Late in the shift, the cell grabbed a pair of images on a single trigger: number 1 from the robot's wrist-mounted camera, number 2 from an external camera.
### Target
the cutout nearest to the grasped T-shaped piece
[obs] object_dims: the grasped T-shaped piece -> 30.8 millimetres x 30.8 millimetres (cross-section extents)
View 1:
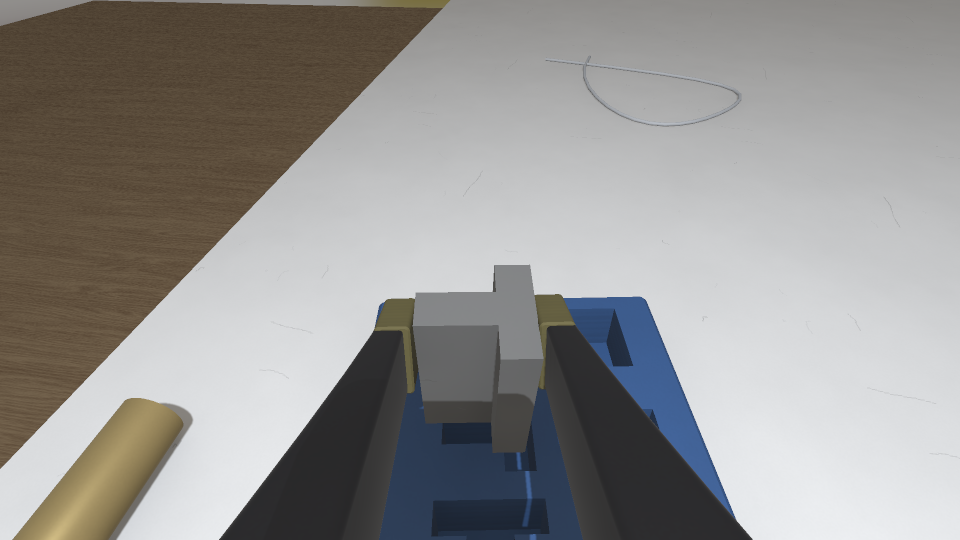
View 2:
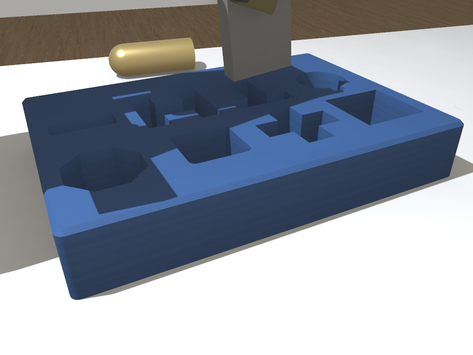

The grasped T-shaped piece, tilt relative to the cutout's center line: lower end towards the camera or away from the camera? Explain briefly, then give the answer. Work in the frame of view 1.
Lower end at [473, 406]
50 mm back along its center line: [475, 308]
If it were straight, that would be at [469, 294]
The difference has a component of 13.1 px towards the camera
At about 2.7 px/mm, that's 13.1 / 2.7 = 4.9 mm
Its top leans asin(4.9 / 50) = 6° that way, so its lower end points away from the camera
Answer: away
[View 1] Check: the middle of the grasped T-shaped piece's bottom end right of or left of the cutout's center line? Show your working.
Lower end at [473, 406], cutout at [487, 428]
Gap along the axis ≈ 13.4 mm
Pushed straight in, it lands at [474, 429]
Its miss has a component of 12.7 px left
Scale that way ≈ 2.89 px/mm
Offset = 12.7 / 2.89 = 4.4 mm
Answer: left
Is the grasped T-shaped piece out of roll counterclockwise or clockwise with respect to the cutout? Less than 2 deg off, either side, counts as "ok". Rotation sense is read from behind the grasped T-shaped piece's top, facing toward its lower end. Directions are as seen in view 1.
ok
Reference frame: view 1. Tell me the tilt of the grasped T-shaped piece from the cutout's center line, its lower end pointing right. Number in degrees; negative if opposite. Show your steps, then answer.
Lower end at [473, 406]
50 mm back along its center line: [475, 308]
If it were straight, that would be at [469, 294]
The difference has a component of 5.5 px right
At about 3.9 px/mm, that's 5.5 / 3.9 = 1.4 mm
Its top leans asin(1.4 / 50) = 2° that way, so its lower end points left
Answer: -2
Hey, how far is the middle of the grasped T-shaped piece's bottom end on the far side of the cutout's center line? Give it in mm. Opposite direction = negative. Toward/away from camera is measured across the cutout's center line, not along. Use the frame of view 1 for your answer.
-0.3
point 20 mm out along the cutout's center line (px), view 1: [487, 393]
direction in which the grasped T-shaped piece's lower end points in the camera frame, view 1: [-0.02, 0.70, 0.71]
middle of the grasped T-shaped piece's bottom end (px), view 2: [247, 63]
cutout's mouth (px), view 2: [252, 92]
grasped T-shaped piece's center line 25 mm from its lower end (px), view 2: [244, 11]
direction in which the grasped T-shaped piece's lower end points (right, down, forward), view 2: [0.08, 0.81, 0.58]
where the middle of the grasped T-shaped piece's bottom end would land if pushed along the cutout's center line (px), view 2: [247, 89]
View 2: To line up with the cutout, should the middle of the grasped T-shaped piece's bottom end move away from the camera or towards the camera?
towards
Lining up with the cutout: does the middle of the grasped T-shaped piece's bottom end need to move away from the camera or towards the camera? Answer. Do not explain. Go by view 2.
towards
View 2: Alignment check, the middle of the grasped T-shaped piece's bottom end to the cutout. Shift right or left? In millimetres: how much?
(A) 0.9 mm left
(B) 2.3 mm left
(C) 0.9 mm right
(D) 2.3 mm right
D
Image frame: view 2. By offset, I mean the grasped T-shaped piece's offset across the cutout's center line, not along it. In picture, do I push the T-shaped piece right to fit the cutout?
Yes
